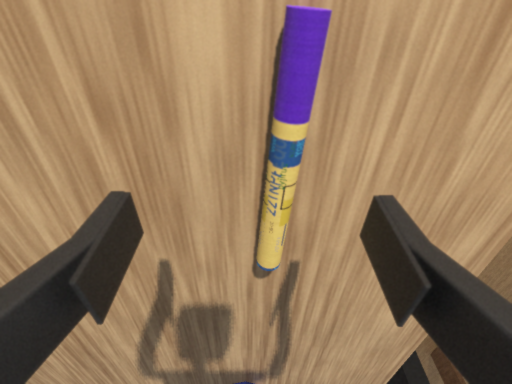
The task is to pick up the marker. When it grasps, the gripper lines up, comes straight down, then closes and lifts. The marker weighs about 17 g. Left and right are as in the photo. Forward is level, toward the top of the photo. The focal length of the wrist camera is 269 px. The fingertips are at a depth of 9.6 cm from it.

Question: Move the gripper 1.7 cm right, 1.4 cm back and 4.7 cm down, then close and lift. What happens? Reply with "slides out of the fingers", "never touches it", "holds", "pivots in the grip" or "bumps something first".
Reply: holds

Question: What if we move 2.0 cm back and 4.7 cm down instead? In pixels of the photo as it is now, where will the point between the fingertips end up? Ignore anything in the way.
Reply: [253, 183]

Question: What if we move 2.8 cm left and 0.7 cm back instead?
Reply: [178, 228]

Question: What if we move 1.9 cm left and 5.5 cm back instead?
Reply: [213, 300]

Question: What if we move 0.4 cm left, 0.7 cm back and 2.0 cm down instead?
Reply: [244, 195]
